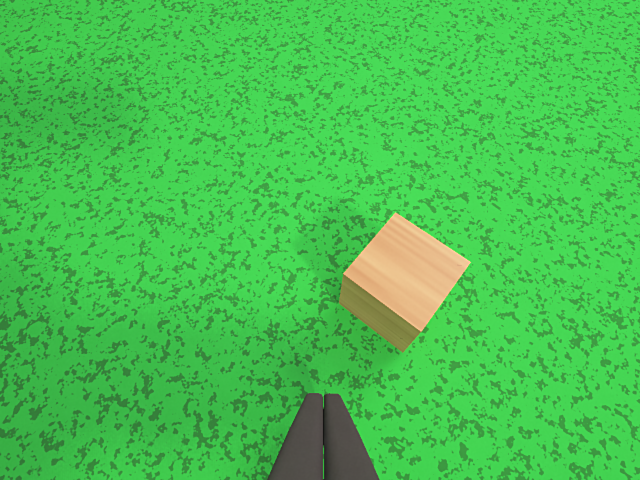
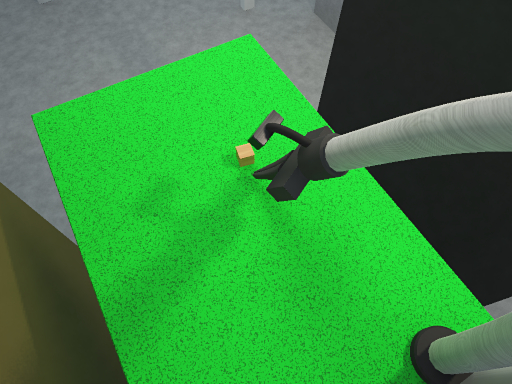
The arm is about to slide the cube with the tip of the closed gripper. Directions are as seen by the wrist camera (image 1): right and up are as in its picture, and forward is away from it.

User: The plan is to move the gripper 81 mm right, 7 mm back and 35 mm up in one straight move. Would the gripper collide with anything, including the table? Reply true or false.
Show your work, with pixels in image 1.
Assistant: Path of the gripper's tip: (322, 407) to (590, 301)
Height above the table: 13 mm to 36 mm
Nothing is in the way.
Answer: false
